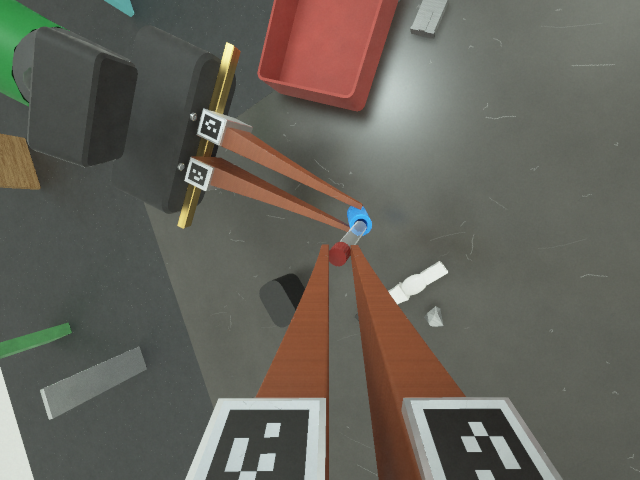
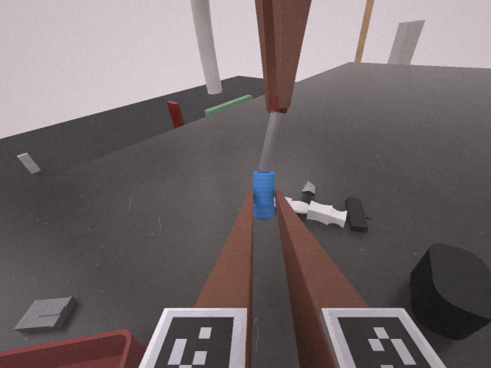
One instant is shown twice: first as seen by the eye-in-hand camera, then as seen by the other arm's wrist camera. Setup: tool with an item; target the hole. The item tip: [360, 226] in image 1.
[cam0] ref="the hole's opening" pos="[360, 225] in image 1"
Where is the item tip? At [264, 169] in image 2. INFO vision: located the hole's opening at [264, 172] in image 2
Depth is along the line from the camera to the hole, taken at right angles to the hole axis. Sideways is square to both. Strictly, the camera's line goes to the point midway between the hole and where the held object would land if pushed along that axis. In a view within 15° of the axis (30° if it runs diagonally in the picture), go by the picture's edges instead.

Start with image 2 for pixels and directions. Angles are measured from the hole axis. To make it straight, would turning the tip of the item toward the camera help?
Yes
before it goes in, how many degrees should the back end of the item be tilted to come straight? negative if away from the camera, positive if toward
-17°
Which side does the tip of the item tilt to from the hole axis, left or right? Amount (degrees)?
12 degrees left
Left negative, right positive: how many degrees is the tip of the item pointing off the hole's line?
-12°
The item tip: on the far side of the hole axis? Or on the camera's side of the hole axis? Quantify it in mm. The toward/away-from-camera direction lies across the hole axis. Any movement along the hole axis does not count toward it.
0 mm
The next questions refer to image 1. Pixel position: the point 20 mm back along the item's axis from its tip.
[352, 237]
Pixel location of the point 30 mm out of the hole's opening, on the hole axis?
[366, 241]
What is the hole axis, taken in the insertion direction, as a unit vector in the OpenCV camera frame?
[-0.01, -0.34, 0.94]
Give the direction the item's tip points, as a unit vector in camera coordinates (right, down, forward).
[0.34, -0.37, 0.86]
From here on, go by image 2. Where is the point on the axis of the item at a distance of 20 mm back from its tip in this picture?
[271, 141]
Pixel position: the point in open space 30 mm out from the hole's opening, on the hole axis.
[264, 126]
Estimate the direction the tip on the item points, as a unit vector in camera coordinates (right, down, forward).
[-0.19, 0.86, 0.47]
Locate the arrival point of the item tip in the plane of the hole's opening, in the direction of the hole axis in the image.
[264, 172]
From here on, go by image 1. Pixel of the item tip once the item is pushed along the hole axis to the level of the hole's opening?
[360, 225]
